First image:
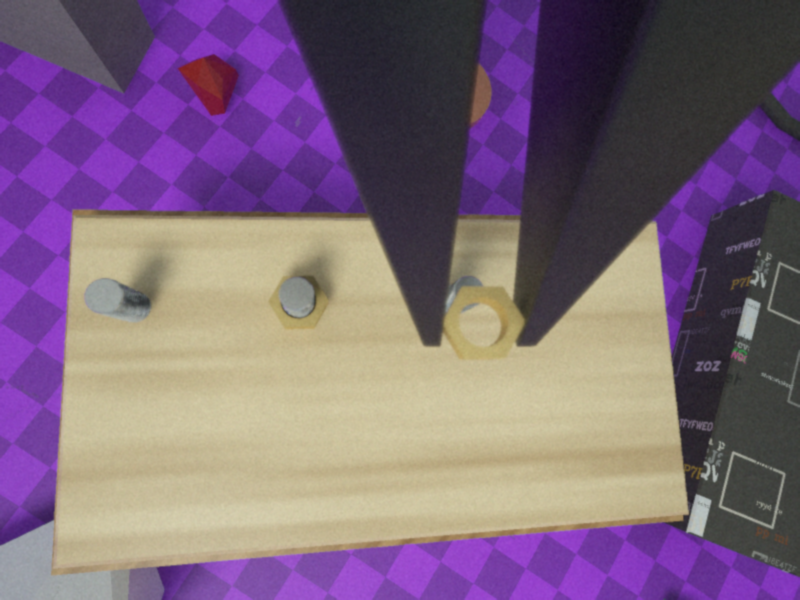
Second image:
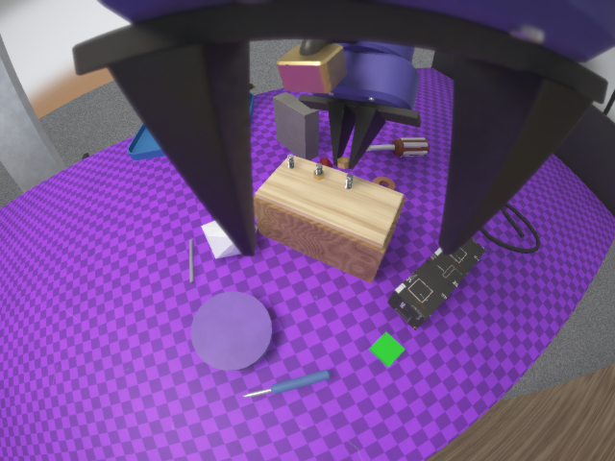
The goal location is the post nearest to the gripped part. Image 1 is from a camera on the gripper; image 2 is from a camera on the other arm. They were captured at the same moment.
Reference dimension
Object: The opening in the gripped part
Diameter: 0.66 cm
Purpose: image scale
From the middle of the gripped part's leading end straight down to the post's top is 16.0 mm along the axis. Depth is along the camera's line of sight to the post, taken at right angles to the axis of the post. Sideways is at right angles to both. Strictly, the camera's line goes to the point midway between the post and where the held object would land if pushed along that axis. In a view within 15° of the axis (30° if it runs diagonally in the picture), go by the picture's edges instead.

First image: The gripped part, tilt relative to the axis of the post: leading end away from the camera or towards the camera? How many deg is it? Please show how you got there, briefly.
If it were straight, the gripped part would be seen about 18° from end-on
It's seen about 11° from end-on
Its rear end leans 18 - 11 = 7° towards the camera, so its leading end points away from the camera
So: 7° away

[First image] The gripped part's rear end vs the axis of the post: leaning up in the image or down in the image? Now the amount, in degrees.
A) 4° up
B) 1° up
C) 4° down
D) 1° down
A

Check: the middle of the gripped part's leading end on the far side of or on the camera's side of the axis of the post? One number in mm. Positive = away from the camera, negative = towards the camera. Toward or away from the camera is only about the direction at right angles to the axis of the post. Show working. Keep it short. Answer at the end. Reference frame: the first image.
The first image: leading end at (477, 325), post at (469, 291)
The second image: leading end at (343, 165), post at (349, 175)
Let g be the gap along the axis, d the offset away from the first image's camera, and s the offset downward in the first image
s ≈ 5.5 mm
In the first image it looks -1.4 mm out along the axis: 0.33 g + 0.94 d - 0.09 s = -1.4
In the second image it looks 8.0 mm out along the axis: 0.75 g + 0.06 d - 0.66 s = 8.0
Solving: g = 16.0 mm, d = -6.6 mm
So: -6.6

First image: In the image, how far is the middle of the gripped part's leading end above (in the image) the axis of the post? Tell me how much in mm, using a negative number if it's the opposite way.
-5.5

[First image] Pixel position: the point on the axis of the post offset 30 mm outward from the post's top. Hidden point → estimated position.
(542, 250)

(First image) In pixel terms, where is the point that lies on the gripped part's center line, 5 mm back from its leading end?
(483, 322)

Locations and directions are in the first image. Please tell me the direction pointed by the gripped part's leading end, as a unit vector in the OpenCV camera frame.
[0.00, 0.15, 0.99]

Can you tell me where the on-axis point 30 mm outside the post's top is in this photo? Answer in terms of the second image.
(353, 148)

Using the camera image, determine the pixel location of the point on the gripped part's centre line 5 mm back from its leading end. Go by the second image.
(343, 160)

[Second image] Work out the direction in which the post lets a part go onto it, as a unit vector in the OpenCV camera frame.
[0.01, 0.60, 0.80]

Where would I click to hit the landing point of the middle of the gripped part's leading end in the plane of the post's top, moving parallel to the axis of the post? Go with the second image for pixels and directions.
(342, 179)

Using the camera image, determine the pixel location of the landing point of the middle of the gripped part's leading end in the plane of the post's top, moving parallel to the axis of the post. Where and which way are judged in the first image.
(449, 334)
